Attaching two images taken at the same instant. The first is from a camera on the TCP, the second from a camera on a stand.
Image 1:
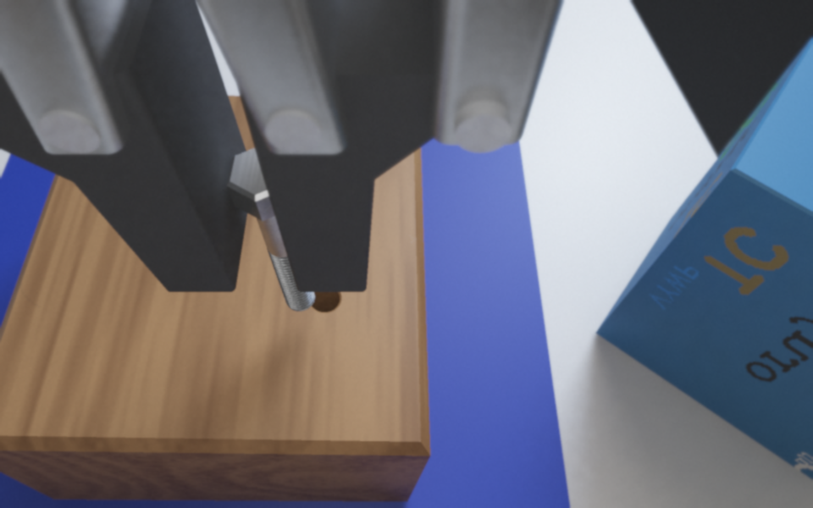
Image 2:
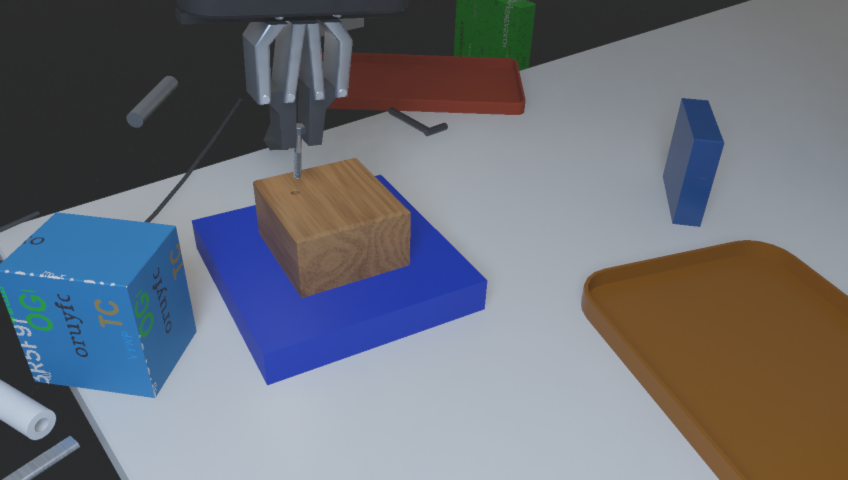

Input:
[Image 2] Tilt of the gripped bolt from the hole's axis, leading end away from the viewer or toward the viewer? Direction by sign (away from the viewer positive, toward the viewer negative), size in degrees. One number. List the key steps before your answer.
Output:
If it were straight, the gripped bolt would be seen about 61° from end-on
It's seen about 63° from end-on
Its tail end leans 63 - 61 = 2° away from the viewer, so its leading end points toward the viewer
So: -2
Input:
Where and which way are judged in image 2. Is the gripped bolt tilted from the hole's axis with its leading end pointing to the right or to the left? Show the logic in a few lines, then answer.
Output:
Leading end at (297, 176)
30 mm back along its center line: (298, 133)
If it were straight, that would be at (293, 134)
The difference has a component of 4.1 px to the right
At about 1.65 px/mm, that's 4.1 / 1.65 = 2.5 mm
Its tail end leans asin(2.5 / 30) = 5° that way, so its leading end points to the left
So: left
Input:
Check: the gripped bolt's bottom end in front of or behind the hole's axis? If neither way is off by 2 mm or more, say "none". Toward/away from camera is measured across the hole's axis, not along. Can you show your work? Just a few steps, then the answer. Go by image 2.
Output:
Image 2: leading end at (297, 176), hole at (295, 192)
Image 1: leading end at (300, 299), hole at (324, 298)
Let g be the gap along the axis, d the offset away from image 2's camera, and s the offset to the right in image 2
s ≈ 2.1 mm
In image 2 it looks 9.8 mm out along the axis: 0.86 g + 0.51 d = 9.8
In image 1 it looks 0.0 mm out along the axis: 0.46 g - 0.81 d + 0.35 s = 0.0
Solving: g = 8.1 mm, d = 5.5 mm
So: behind
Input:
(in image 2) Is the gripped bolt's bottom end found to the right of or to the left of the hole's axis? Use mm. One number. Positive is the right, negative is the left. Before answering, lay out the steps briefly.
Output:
Leading end at (297, 176), hole at (295, 192)
Gap along the axis ≈ 8.1 mm
Pushed straight in, it lands at (298, 187)
Its miss has a component of 3.3 px to the right
Scale that way ≈ 1.58 px/mm
Offset = 3.3 / 1.58 = 2.1 mm
So: 2.1
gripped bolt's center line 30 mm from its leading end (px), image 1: (268, 194)
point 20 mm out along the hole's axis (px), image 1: (322, 240)
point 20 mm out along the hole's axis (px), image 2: (293, 164)
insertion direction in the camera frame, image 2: [-0.03, 0.83, 0.56]
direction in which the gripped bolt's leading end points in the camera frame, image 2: [-0.10, 0.85, 0.52]
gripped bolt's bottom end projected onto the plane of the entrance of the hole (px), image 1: (302, 319)
